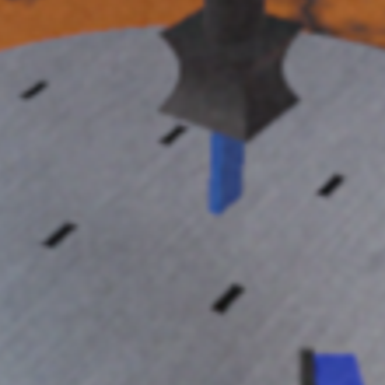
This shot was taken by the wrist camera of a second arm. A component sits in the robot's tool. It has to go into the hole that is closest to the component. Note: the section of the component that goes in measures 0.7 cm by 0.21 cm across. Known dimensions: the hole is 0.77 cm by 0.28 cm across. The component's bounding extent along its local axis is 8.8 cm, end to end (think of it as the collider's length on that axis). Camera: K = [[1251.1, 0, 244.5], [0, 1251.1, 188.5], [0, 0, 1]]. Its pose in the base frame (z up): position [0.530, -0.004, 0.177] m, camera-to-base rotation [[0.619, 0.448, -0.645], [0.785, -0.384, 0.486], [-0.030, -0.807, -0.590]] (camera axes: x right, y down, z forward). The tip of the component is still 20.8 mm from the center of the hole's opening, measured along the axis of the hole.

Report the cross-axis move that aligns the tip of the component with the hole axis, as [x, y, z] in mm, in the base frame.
[-1.3, 0.6, 0.0]

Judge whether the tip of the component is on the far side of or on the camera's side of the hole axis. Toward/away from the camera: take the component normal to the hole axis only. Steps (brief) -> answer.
Leading end at [225, 204], hole at [228, 298]
Gap along the axis ≈ 20.8 mm
Pushed straight in, it lands at [230, 304]
Its miss has a component of 5.7 px towards the camera
Scale that way ≈ 3.95 px/mm
Offset = 5.7 / 3.95 = 1.4 mm
Answer: Camera's side

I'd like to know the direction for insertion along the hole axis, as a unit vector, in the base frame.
[0.00, 0.00, -1.00]

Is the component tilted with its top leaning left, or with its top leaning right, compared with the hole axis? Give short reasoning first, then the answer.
Leading end at [225, 204]
30 mm back along its center line: [233, 30]
If it were straight, that would be at [216, 37]
The difference has a component of 17.3 px right
At about 6.95 px/mm, that's 17.3 / 6.95 = 2.5 mm
Its top leans asin(2.5 / 30) = 5° that way, so its leading end points left
Answer: Right

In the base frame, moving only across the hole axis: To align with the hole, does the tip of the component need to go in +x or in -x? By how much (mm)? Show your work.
Move right ≈ -0.3 mm, along [0.58, 0.81, 0.00]
Move away from the camera ≈ 1.4 mm, along [-0.81, 0.58, 0.00]
x: -0.3 × 0.58 + 1.4 × -0.81 = -1.3 mm
Answer: 1.3 mm -x

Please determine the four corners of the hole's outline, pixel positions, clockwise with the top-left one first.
[232, 283], [246, 288], [222, 314], [208, 309]

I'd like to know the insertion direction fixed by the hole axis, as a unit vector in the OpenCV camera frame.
[0.03, 0.81, 0.59]

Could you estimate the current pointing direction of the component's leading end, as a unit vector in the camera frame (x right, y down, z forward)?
[-0.05, 0.84, 0.53]

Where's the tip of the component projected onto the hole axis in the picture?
[223, 199]
